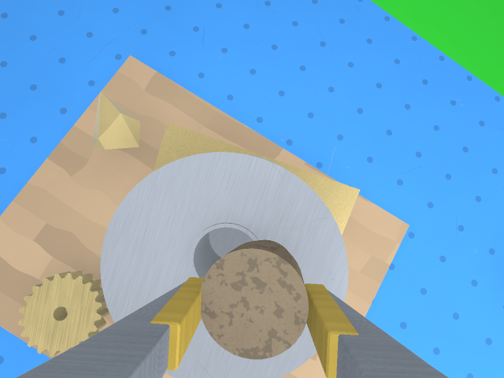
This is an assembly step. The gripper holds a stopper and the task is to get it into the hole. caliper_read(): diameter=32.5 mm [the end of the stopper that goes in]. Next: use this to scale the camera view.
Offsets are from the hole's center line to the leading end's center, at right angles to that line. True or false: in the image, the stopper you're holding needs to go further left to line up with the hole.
True
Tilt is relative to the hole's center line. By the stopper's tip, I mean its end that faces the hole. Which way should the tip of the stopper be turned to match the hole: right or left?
Left
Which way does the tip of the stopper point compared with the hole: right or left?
Right
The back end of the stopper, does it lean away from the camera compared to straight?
No
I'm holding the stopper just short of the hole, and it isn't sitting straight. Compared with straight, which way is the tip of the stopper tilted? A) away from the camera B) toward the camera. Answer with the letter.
A
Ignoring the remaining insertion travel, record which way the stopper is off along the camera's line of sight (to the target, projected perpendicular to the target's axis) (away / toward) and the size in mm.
Toward, 3 mm
